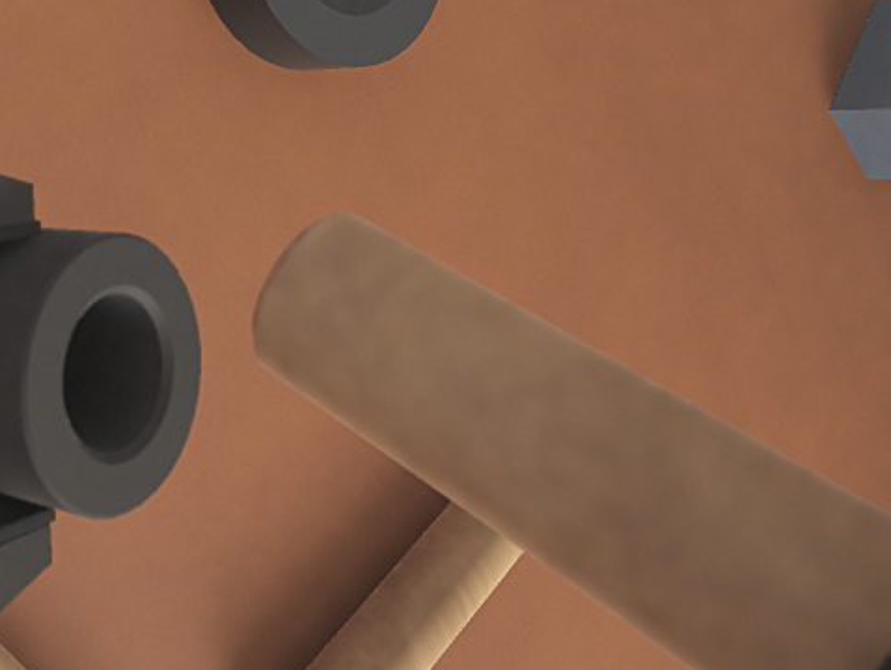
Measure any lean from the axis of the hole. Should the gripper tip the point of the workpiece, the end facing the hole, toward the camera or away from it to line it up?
Away from it

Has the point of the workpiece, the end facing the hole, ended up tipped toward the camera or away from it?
Toward the camera

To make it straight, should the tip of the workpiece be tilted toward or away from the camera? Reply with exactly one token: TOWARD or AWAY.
AWAY

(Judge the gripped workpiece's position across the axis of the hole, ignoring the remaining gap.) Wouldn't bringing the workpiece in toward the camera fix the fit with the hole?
No

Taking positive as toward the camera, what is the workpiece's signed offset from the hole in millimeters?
+4 mm

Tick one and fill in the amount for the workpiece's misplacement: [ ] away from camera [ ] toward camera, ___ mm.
Toward camera, 4 mm

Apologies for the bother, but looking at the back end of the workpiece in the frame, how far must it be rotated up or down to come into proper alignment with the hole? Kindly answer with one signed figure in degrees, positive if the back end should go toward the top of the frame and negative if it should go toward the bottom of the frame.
+25°

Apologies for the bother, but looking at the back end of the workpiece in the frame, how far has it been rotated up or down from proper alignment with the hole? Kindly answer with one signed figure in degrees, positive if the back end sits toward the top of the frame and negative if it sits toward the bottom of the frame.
-25°

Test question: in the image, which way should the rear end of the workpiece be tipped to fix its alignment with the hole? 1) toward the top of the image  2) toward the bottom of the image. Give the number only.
1

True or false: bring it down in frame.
True

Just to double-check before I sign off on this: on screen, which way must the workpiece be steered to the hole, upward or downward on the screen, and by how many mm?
Downward, 10 mm

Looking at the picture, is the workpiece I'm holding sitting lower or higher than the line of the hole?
higher
